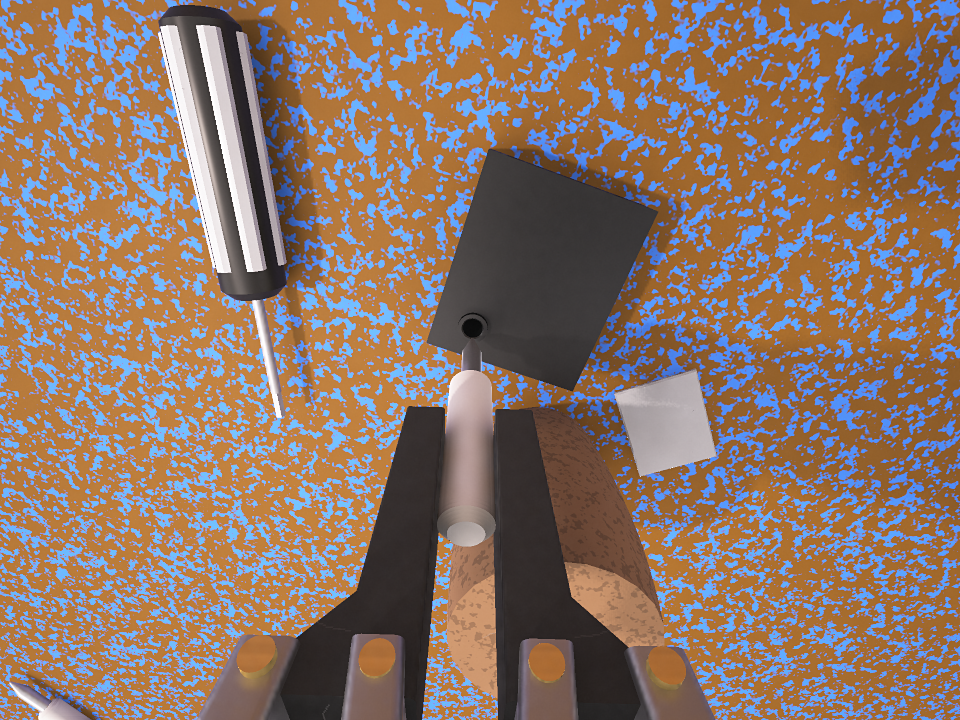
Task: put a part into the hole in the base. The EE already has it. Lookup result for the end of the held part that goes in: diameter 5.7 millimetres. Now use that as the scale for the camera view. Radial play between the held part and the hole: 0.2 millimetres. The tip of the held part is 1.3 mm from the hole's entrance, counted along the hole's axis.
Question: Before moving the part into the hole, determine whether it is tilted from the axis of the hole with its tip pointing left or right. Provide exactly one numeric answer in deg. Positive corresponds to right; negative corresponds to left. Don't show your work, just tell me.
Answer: -4
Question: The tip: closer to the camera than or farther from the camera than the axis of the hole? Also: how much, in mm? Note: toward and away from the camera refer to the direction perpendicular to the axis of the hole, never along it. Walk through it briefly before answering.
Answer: Tip at (472, 339), hole at (472, 328)
Gap along the axis ≈ 1.3 mm
Pushed straight in, it lands at (472, 337)
Its miss has a component of 8.6 px farther from the camera
Scale that way ≈ 3.0 px/mm
Offset = 8.6 / 3.0 = 2.9 mm
Final answer: Farther, 2.9 mm
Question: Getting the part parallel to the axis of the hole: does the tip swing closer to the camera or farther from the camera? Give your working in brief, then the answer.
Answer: If it were straight, the part would be seen about 22° from end-on
It's seen about 30° from end-on
Its tail end leans 30 - 22 = 8° farther from the camera, so its tip points closer to the camera
Final answer: Farther
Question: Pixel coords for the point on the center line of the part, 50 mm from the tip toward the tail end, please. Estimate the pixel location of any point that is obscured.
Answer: (468, 451)
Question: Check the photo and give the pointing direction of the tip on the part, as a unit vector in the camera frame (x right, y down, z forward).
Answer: [0.01, -0.54, 0.84]
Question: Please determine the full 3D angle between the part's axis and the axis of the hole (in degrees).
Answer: 9 degrees
